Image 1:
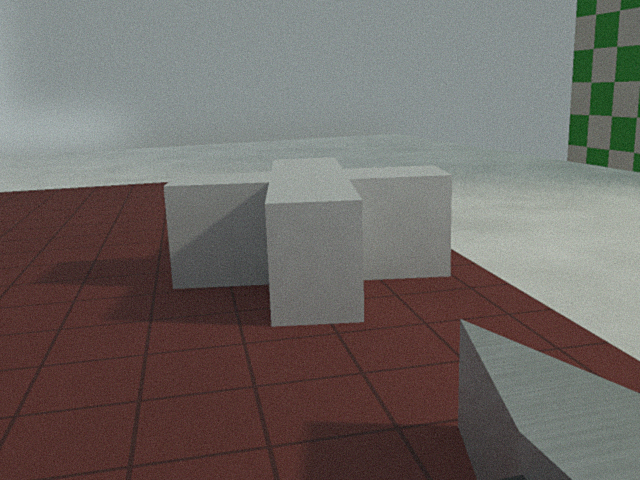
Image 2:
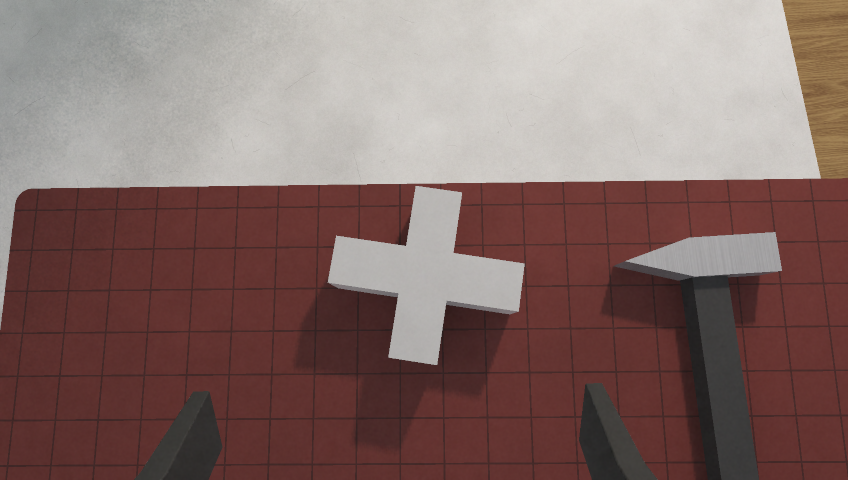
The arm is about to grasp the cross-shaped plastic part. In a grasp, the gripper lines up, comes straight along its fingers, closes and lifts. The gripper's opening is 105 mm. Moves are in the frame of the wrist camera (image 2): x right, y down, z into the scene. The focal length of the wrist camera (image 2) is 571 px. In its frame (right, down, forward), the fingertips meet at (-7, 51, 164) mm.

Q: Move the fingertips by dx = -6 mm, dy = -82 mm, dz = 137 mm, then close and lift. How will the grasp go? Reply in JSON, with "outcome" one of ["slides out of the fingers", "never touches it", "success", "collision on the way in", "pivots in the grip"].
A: {"outcome": "success"}
